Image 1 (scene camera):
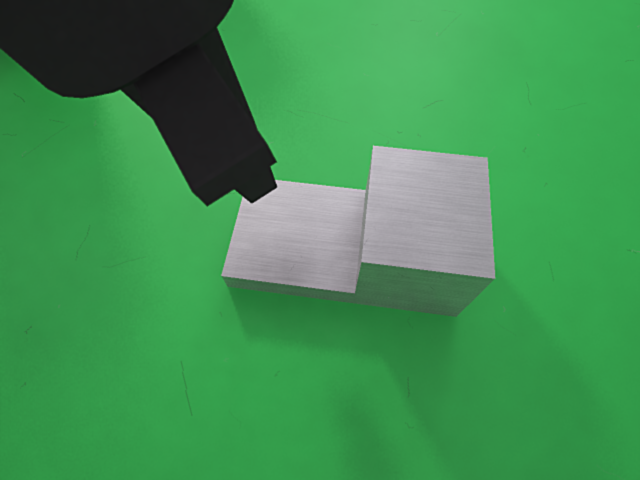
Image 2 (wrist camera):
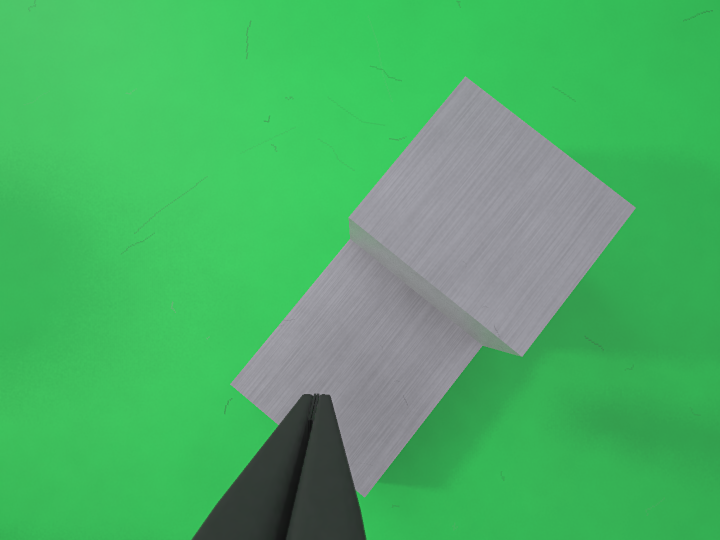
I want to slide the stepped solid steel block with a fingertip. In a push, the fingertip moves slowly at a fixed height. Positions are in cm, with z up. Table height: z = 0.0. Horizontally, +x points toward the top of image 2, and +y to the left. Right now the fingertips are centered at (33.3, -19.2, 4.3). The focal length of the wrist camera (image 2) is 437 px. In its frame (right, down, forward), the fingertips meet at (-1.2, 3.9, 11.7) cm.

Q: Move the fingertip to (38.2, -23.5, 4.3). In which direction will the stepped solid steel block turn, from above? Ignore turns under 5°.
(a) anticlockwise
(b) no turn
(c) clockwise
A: b
